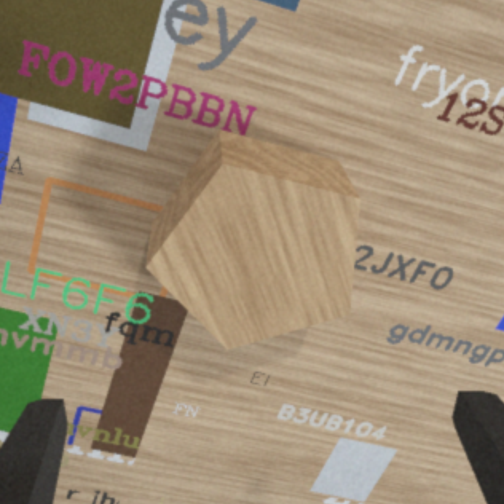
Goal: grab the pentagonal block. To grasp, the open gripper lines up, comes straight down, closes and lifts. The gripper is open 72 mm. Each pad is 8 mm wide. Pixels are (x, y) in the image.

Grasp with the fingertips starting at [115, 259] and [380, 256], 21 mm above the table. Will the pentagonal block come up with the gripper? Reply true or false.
true
